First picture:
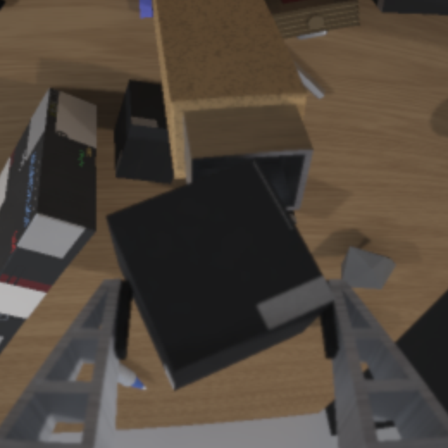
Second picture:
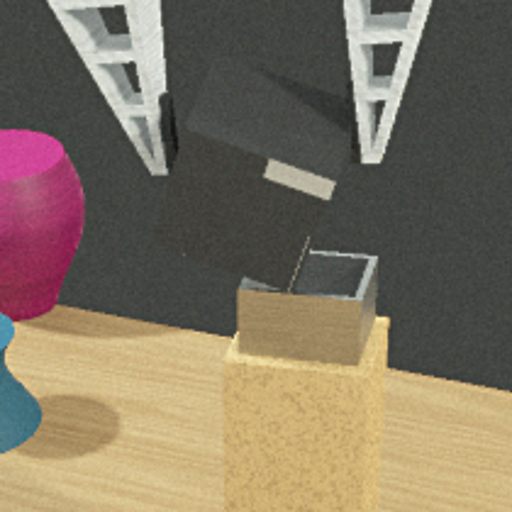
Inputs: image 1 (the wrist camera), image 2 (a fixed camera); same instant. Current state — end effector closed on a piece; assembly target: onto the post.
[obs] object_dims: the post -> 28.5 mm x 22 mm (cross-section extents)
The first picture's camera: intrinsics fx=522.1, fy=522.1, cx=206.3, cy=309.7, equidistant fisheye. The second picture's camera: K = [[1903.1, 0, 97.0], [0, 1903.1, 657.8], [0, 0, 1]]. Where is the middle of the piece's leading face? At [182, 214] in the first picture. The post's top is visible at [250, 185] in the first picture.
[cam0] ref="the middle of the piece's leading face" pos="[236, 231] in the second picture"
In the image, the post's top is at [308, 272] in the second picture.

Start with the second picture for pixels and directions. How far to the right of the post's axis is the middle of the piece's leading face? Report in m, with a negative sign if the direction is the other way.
-0.0168
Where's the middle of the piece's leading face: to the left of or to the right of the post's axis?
left
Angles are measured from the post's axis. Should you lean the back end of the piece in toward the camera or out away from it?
away
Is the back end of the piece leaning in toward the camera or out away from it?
toward
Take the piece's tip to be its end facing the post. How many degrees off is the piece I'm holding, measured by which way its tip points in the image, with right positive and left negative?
-14°
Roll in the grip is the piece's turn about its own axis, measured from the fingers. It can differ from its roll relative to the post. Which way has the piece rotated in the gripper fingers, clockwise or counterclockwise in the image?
Clockwise
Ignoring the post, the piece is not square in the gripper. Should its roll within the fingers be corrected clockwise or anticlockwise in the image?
Anticlockwise
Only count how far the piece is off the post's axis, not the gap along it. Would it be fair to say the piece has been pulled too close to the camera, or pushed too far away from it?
pushed
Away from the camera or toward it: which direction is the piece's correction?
Toward the camera.
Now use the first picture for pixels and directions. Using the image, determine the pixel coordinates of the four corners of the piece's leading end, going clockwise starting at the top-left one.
[104, 215], [257, 158], [241, 215], [118, 264]
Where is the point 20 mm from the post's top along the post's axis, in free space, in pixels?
[266, 252]
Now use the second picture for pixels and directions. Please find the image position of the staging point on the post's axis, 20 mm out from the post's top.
[310, 192]
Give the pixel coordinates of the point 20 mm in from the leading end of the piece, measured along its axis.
[258, 165]
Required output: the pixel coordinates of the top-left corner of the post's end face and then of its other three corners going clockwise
[258, 245], [378, 256], [361, 300], [238, 289]
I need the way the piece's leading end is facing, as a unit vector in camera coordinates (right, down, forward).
[-0.18, 0.55, 0.82]
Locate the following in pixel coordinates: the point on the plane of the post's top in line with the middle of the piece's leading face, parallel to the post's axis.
[236, 263]
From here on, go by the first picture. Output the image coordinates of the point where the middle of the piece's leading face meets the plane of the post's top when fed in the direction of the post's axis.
[178, 188]
